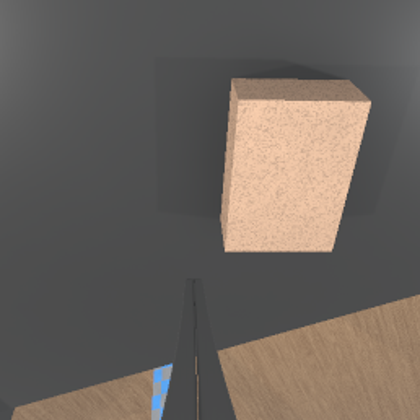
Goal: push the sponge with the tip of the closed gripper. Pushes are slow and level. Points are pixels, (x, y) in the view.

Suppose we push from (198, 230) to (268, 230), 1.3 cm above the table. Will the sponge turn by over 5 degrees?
Yes.
